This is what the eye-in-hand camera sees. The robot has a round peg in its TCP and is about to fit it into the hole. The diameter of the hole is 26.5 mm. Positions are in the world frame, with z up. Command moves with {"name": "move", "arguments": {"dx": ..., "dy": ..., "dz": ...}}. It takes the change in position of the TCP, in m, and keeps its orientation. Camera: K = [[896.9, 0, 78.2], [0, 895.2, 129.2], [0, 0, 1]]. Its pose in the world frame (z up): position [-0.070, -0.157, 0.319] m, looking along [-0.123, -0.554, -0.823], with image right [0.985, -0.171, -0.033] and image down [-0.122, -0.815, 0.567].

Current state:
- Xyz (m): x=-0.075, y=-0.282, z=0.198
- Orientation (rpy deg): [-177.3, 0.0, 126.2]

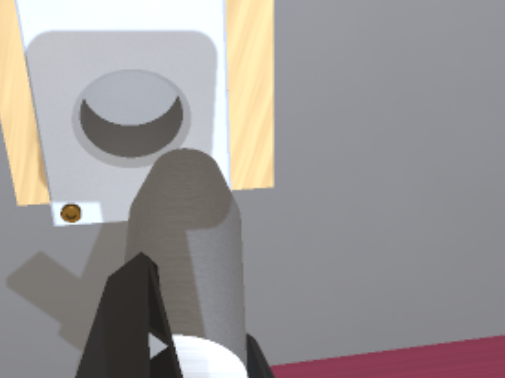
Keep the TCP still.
{"name": "move", "arguments": {"dx": 0.000, "dy": 0.000, "dz": 0.000}}
